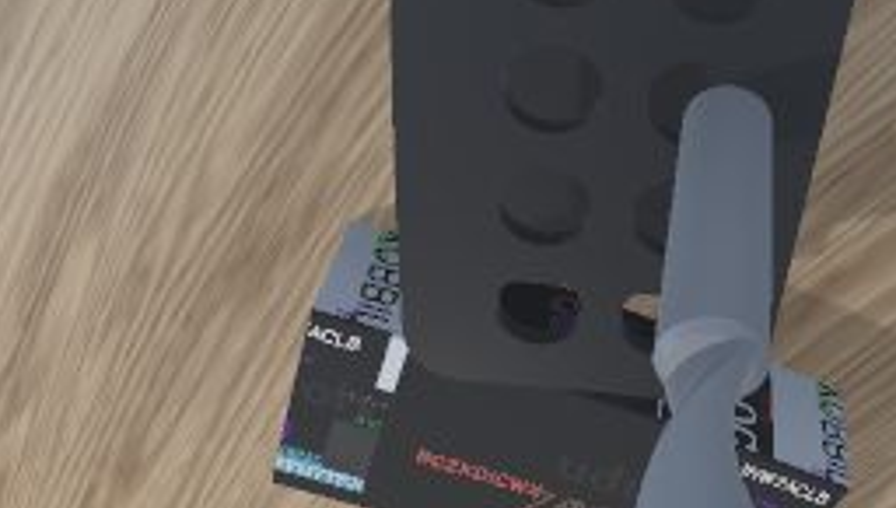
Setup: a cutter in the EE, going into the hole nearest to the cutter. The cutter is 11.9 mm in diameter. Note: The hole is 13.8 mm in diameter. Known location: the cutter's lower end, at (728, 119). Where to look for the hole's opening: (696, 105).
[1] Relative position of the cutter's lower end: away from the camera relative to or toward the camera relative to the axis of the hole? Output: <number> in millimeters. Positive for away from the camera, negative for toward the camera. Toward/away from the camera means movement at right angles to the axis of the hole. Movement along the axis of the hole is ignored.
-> 2.0
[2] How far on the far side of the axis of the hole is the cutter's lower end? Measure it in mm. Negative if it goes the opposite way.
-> 2.0
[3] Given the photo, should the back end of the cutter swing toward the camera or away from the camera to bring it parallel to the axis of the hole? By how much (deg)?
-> toward, 2°
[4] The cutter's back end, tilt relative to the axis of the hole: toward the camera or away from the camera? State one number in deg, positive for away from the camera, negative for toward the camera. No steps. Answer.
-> 2
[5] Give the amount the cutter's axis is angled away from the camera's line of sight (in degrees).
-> 29°
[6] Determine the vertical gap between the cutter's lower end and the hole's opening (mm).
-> 0.4 mm
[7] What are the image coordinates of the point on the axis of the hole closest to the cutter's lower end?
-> (696, 106)
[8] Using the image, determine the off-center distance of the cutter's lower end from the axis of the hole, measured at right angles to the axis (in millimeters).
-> 4.7 mm
